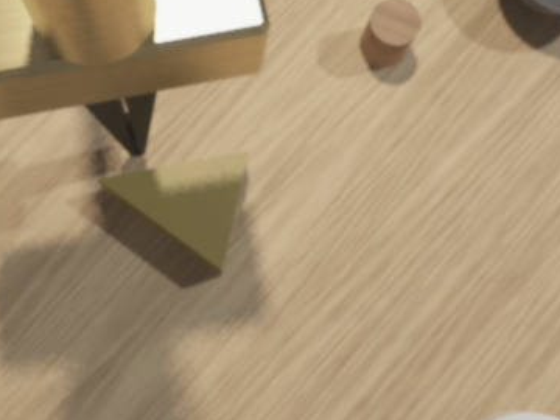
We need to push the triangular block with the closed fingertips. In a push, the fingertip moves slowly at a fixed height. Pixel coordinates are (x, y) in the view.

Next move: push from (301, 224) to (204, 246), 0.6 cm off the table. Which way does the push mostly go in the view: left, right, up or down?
left

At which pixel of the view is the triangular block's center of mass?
(189, 204)

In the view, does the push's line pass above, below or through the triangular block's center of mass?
Below it

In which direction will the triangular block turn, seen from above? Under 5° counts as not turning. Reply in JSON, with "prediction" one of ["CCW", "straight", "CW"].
{"prediction": "CW"}
